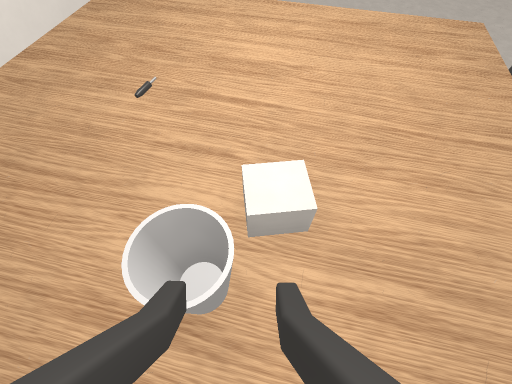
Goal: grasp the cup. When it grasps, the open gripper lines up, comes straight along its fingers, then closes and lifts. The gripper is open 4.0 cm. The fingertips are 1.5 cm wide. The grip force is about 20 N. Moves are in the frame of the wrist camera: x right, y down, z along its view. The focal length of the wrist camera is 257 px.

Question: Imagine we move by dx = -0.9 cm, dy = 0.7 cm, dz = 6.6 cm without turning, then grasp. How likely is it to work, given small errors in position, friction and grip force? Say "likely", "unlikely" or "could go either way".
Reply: could go either way
